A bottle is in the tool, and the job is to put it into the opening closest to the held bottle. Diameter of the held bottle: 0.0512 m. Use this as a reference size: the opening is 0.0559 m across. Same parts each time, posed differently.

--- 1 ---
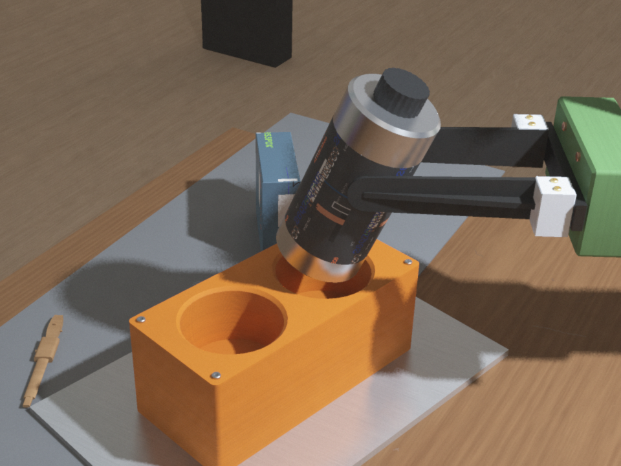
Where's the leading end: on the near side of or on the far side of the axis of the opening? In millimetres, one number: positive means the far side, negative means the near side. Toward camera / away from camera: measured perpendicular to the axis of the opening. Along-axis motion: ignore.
-5
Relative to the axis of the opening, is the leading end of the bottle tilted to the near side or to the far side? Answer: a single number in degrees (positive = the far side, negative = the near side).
7
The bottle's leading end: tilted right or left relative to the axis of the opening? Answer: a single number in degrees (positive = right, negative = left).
-20
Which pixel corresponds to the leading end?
(317, 251)
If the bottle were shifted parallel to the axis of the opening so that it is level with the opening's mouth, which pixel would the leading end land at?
(316, 273)
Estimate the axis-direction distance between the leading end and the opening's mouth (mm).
15 mm

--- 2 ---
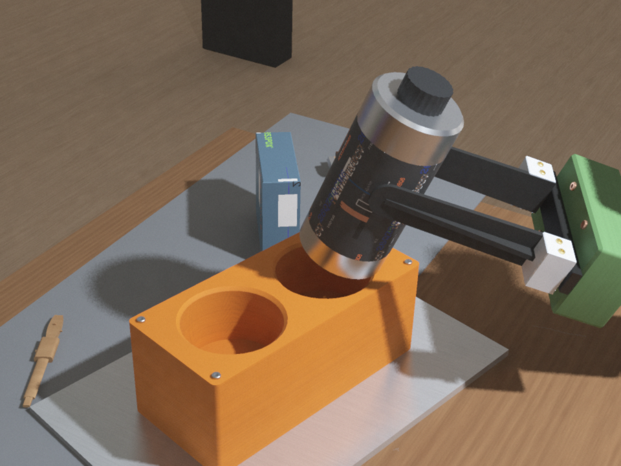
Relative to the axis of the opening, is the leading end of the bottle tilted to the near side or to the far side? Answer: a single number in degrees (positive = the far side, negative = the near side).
7
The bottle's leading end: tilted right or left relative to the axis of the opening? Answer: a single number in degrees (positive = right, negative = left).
-20
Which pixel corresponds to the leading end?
(340, 248)
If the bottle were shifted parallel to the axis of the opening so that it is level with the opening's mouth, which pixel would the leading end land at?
(339, 268)
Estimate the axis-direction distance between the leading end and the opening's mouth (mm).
14 mm

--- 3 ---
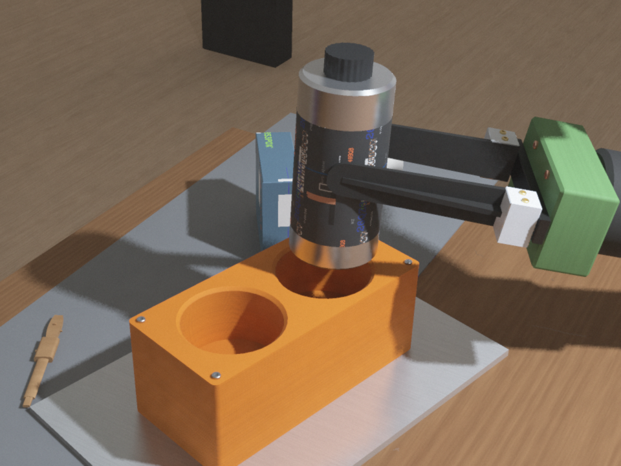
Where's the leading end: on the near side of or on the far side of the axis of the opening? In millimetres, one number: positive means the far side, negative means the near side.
5
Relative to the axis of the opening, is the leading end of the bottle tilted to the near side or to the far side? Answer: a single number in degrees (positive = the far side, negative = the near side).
-2
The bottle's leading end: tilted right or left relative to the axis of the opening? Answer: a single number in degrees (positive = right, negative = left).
-2
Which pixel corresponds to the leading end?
(332, 247)
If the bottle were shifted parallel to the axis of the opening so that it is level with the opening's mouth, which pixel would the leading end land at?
(332, 263)
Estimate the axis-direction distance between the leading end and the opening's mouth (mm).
11 mm

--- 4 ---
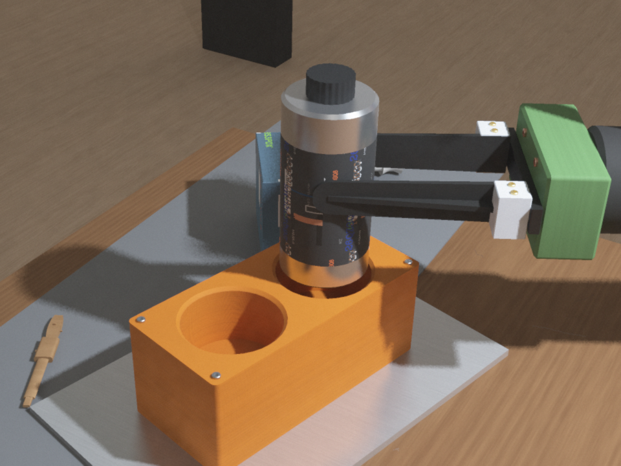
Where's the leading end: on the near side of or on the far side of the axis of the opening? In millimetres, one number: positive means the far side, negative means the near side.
0
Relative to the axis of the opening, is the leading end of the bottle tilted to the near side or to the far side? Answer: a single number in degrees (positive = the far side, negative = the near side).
0
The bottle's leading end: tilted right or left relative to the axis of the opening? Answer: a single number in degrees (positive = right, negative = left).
0
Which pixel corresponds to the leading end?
(323, 264)
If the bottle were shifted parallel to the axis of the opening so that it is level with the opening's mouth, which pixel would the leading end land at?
(323, 268)
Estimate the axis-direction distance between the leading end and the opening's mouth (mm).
3 mm

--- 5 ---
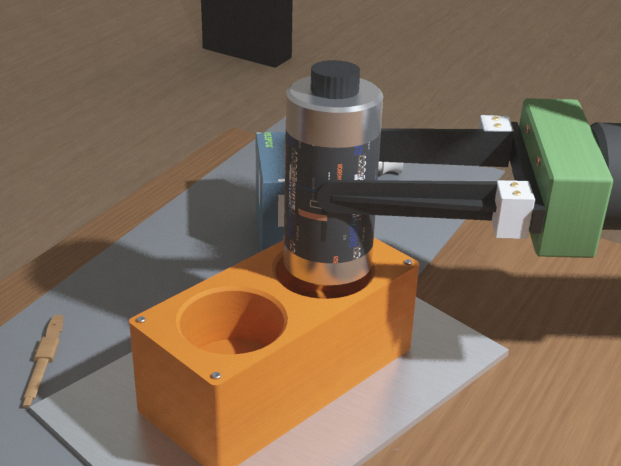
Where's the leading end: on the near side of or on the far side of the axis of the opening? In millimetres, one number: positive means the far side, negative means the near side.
1
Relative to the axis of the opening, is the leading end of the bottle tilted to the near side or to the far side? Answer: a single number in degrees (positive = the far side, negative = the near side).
-3
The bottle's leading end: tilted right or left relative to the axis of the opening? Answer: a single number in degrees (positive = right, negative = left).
0
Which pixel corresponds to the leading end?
(327, 264)
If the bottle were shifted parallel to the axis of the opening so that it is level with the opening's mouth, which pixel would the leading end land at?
(327, 266)
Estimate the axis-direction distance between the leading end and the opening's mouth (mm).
2 mm

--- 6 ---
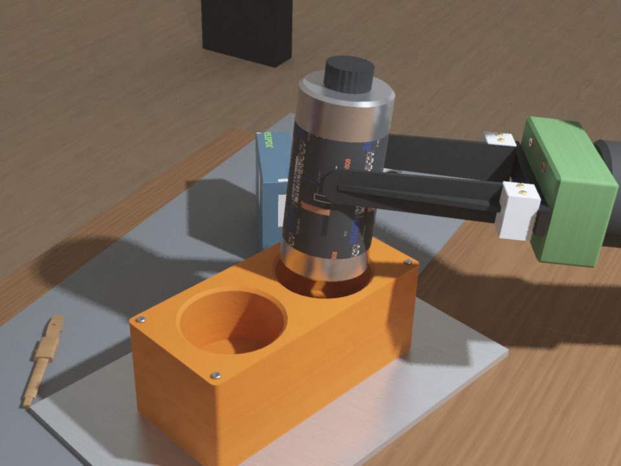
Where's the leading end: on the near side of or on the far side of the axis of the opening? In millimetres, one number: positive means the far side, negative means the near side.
0
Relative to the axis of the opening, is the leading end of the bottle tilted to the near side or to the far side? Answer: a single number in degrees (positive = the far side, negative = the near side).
-5
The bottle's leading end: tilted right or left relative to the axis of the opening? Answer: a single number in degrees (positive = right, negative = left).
-5
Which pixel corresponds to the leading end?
(323, 260)
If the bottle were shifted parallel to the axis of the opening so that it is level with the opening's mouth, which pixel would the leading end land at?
(323, 267)
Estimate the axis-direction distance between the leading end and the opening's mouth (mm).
5 mm

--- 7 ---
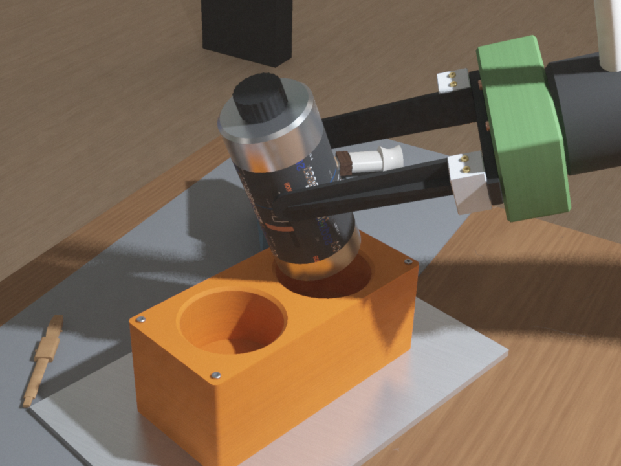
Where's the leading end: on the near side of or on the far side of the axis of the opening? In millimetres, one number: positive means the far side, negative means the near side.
6
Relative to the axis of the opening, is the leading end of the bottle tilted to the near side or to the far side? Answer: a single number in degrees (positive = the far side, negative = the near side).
12
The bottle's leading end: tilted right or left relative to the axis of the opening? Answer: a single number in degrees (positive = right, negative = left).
16
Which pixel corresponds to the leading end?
(318, 249)
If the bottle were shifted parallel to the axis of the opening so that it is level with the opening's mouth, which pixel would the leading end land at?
(318, 261)
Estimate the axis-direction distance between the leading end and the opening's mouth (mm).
8 mm

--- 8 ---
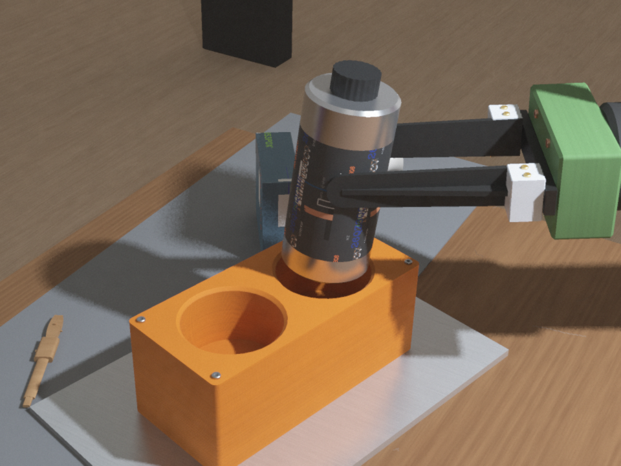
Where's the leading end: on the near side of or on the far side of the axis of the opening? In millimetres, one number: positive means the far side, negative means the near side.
4
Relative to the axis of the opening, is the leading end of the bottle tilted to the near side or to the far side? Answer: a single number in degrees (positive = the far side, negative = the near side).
-1
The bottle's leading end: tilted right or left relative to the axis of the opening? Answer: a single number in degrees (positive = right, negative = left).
-6
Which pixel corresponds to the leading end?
(324, 259)
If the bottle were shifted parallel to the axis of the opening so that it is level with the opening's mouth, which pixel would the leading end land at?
(324, 264)
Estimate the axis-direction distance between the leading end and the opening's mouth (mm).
3 mm
